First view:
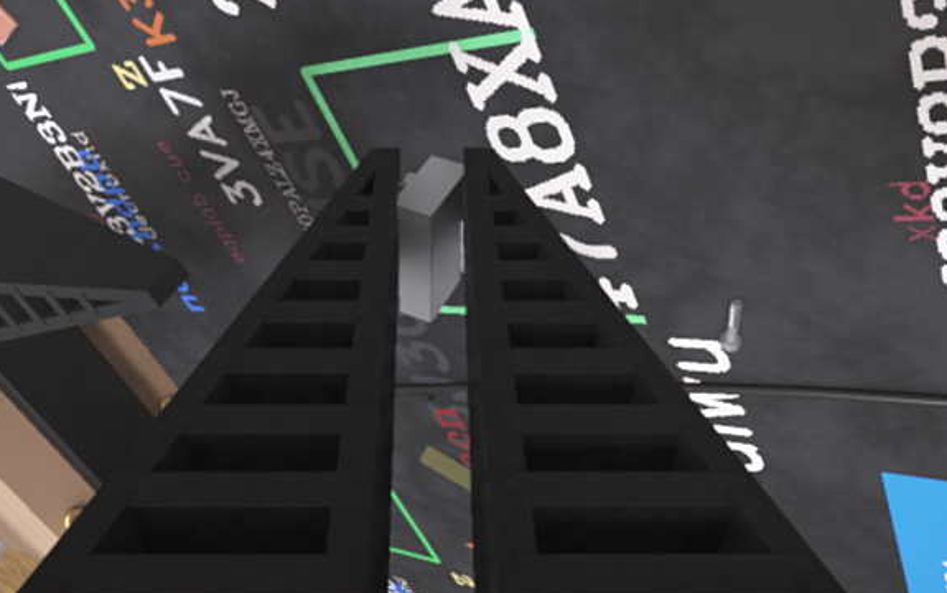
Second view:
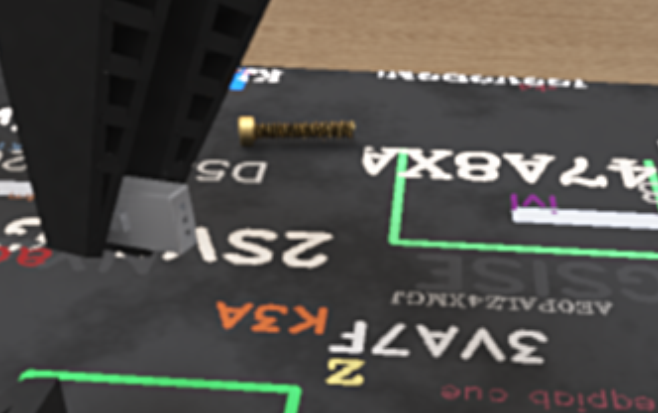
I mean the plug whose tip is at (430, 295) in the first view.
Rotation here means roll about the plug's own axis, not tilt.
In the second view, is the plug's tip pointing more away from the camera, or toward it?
toward
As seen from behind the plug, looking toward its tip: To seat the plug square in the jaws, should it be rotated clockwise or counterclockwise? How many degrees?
26° counterclockwise
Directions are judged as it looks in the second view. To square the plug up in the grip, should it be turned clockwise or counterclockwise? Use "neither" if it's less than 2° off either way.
clockwise
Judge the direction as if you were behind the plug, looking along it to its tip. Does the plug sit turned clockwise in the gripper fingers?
yes
